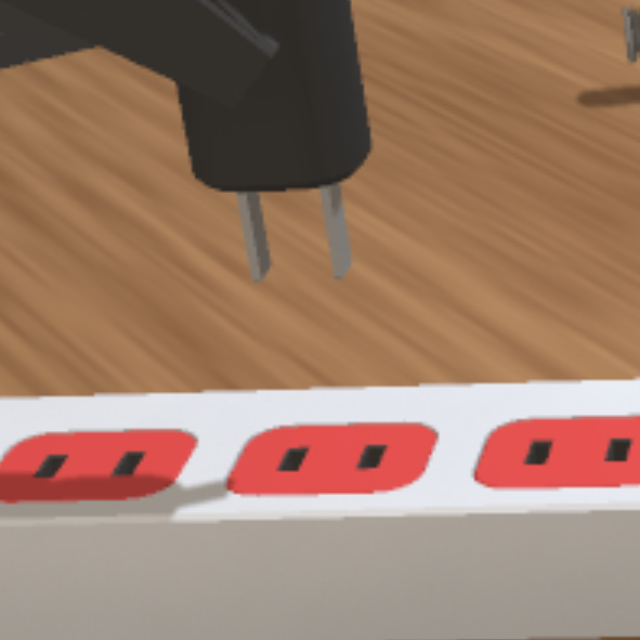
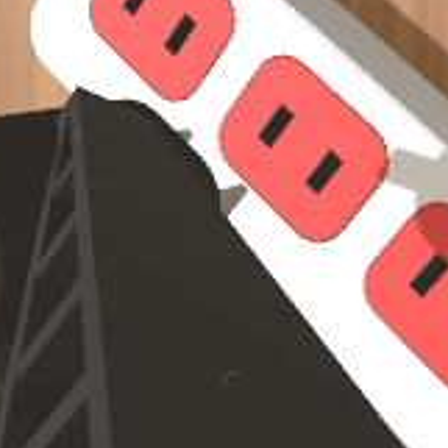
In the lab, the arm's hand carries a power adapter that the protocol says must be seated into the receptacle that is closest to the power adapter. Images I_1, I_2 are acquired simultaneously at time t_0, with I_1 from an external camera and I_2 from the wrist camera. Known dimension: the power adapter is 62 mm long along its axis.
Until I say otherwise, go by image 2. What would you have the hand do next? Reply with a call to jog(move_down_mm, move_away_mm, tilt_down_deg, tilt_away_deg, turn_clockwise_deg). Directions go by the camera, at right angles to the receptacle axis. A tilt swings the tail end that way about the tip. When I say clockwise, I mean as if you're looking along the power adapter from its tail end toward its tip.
jog(0.2, -0.1, 0, 0, 0)
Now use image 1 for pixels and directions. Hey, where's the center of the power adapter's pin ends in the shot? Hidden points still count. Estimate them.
(302,273)
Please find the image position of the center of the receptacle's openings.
(332,457)
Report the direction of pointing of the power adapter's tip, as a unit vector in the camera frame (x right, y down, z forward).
[0.06, 0.86, 0.50]
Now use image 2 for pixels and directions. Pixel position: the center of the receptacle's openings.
(299,149)
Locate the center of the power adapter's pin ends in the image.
(208,173)
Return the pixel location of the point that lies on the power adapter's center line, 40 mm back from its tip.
(39,217)
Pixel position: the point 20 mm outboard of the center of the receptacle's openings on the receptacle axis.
(245,164)
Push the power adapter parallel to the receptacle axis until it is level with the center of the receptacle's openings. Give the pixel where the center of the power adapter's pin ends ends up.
(298,148)
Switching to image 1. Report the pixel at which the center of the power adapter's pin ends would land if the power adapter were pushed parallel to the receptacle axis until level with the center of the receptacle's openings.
(333,457)
